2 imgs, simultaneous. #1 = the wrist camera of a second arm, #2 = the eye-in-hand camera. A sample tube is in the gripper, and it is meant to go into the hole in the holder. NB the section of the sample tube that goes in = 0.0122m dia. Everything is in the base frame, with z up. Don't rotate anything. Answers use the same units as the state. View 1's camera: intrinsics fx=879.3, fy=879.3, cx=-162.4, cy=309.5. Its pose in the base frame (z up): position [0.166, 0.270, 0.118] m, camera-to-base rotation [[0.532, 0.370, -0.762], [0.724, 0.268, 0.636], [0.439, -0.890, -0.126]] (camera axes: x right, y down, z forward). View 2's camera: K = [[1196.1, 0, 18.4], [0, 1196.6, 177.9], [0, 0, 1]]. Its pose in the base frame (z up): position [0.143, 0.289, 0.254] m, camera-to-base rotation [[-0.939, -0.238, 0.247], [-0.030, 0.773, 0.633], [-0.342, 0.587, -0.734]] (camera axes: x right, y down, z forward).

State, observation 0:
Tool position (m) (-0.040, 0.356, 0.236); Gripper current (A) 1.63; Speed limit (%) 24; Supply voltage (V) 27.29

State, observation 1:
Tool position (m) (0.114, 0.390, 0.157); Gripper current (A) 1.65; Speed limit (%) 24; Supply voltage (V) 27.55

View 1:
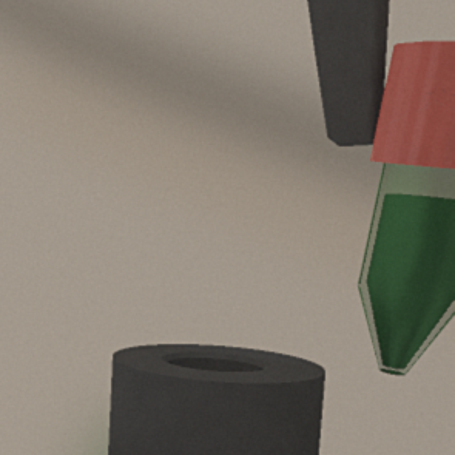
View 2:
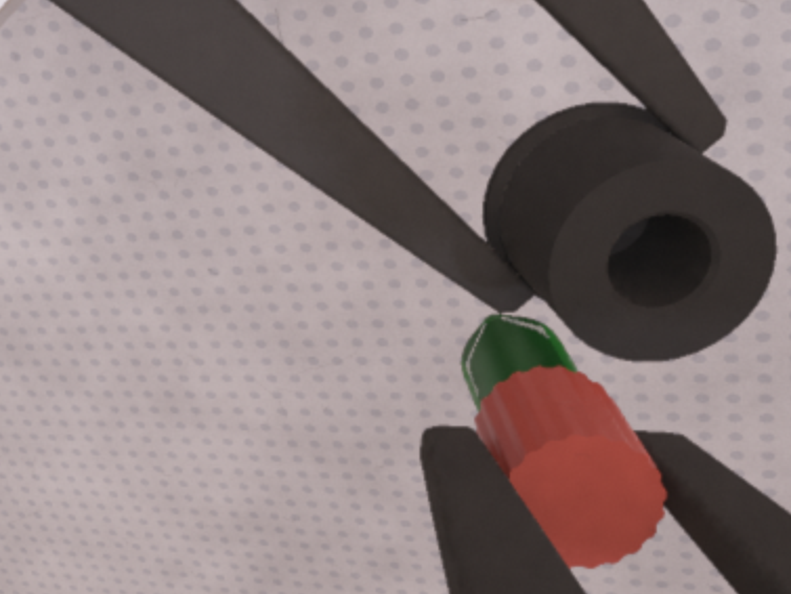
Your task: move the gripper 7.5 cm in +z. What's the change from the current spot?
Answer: (0.000, 0.000, 0.075)
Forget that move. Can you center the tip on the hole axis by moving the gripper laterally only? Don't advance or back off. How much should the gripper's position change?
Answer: (-0.018, -0.009, -0.009)
